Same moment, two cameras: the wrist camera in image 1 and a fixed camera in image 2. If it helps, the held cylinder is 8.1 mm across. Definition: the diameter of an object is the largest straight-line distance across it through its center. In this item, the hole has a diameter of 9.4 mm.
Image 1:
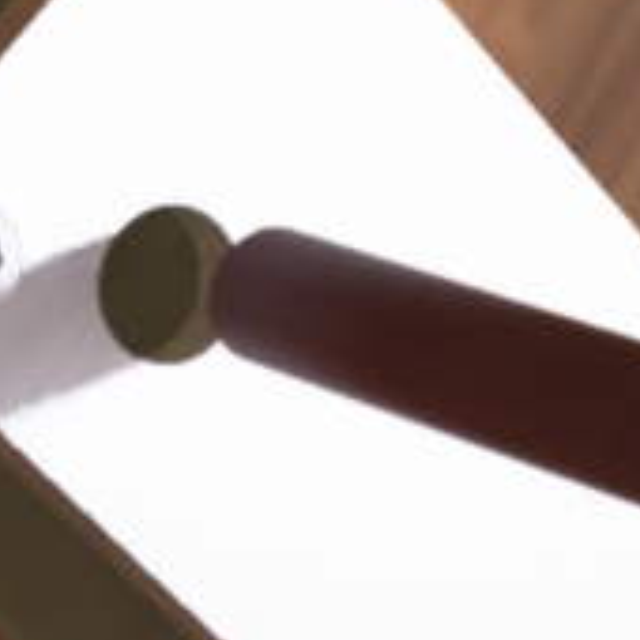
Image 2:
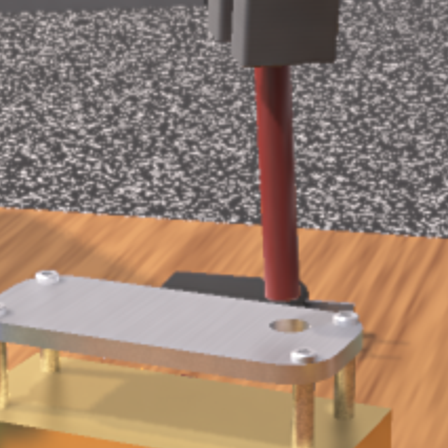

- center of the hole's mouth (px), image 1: [171, 284]
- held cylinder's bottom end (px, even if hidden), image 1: [265, 293]
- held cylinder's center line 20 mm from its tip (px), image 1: [478, 367]
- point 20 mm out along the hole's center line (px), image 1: [371, 315]
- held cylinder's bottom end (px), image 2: [283, 297]
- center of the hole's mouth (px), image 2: [290, 325]
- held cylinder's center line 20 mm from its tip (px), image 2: [279, 210]
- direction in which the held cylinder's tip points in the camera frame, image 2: [0.06, 0.96, 0.29]
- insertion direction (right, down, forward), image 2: [0.01, 0.92, 0.39]
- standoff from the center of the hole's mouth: 6.9 mm
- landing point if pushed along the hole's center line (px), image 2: [282, 326]
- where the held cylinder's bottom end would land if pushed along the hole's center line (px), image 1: [199, 283]

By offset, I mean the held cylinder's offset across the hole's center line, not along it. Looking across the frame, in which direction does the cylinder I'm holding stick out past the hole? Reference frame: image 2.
To the left.

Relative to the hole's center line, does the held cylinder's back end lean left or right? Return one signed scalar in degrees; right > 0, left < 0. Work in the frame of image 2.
-3

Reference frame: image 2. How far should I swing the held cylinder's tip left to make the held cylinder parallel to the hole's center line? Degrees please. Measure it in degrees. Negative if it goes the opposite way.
+3

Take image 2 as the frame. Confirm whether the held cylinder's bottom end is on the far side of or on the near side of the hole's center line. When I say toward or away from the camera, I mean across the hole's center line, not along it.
near side

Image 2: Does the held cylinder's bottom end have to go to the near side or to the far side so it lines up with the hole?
far side

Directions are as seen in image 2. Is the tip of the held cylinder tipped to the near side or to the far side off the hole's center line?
near side

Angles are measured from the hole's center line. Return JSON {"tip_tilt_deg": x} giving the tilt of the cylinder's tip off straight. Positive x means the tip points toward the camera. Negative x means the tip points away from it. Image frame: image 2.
{"tip_tilt_deg": 6}

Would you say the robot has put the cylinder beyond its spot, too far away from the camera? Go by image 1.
Yes

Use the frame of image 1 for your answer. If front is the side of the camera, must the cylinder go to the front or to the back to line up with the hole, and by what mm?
To the front, 1.8 mm.
